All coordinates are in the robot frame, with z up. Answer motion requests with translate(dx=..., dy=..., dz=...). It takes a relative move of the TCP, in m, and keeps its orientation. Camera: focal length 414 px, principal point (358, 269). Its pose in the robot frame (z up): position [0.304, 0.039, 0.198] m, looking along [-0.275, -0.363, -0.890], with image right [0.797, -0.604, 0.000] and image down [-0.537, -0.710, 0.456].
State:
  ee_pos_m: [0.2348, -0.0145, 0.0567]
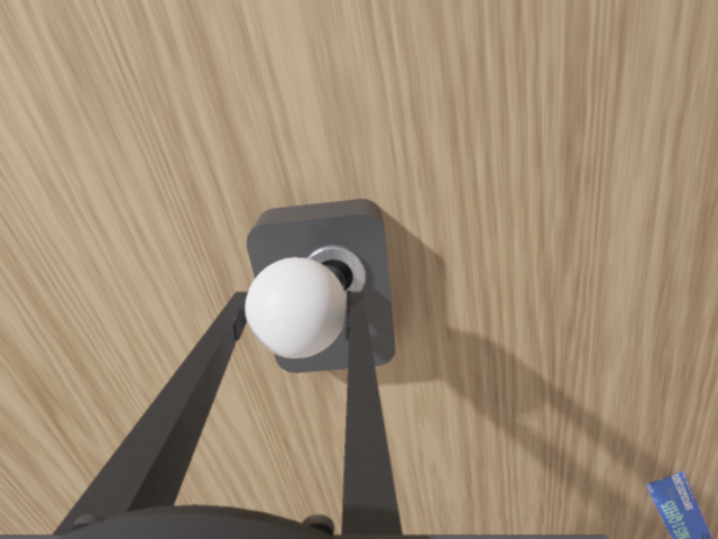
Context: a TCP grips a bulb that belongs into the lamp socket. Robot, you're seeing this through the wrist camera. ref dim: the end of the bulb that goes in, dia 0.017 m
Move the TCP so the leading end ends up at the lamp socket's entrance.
translate(dx=0.0022, dy=-0.0010, dz=-0.0043)
